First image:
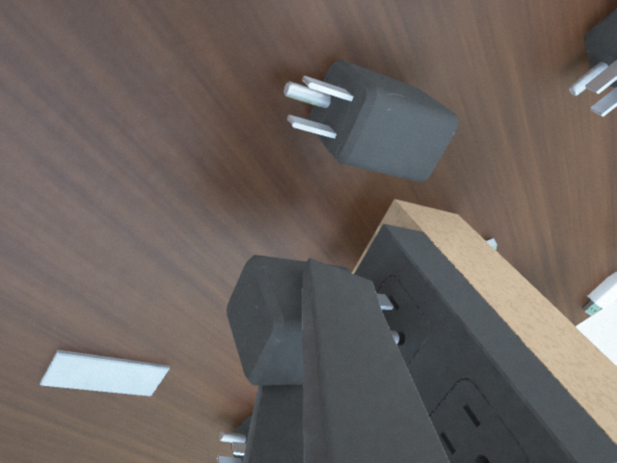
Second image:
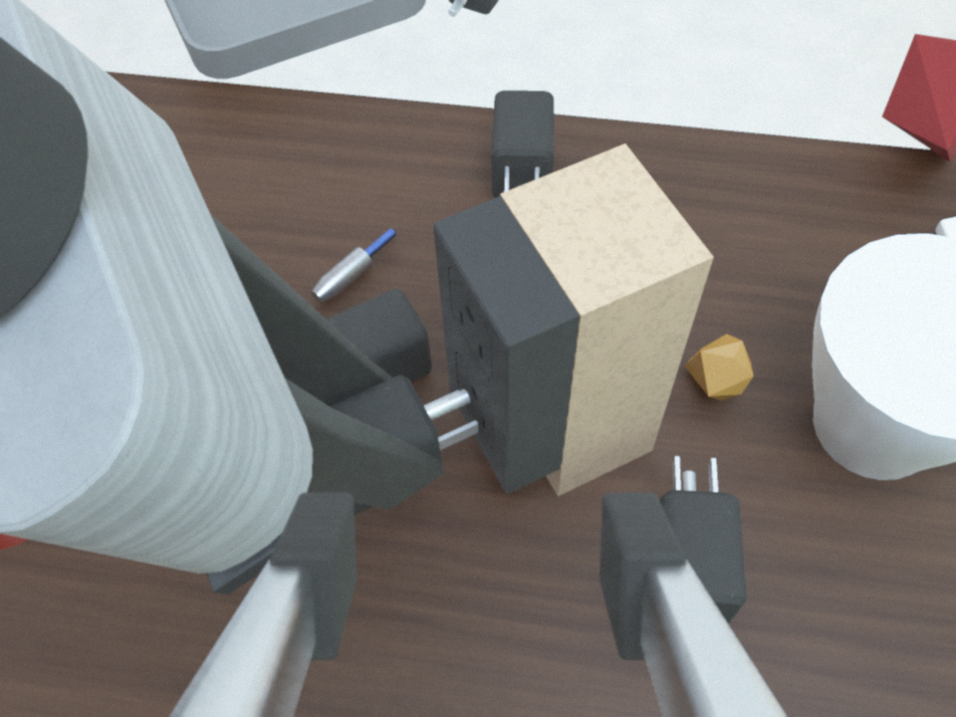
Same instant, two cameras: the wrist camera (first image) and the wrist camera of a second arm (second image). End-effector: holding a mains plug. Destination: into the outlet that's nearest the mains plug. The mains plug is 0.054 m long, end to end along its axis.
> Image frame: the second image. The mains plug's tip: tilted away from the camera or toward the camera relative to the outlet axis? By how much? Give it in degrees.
0.0°
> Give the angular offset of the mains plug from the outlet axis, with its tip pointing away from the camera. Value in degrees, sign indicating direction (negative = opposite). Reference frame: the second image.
0.0
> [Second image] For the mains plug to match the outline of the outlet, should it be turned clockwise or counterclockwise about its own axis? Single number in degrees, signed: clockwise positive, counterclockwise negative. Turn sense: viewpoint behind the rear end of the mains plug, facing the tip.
0.0
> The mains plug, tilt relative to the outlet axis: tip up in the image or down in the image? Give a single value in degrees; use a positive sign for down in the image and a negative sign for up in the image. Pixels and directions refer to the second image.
-0.4
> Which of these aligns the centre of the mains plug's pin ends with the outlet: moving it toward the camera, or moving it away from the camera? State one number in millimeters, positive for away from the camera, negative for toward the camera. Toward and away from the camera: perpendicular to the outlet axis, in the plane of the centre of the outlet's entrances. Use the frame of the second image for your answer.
0
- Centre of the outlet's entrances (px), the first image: (392, 325)
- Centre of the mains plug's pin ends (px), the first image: (387, 325)
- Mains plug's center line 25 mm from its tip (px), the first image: (328, 321)
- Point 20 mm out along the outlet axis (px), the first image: (346, 322)
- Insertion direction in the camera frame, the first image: [0.85, 0.15, 0.50]
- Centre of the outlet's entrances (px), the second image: (474, 400)
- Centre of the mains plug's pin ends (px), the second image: (468, 403)
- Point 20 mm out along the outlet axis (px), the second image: (419, 425)
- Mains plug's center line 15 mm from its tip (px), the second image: (427, 422)
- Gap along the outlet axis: 2 mm
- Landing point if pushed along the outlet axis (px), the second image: (474, 400)
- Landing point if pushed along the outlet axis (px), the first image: (392, 325)
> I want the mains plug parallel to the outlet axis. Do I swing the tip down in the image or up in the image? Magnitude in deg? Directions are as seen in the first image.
Down, 0.1°
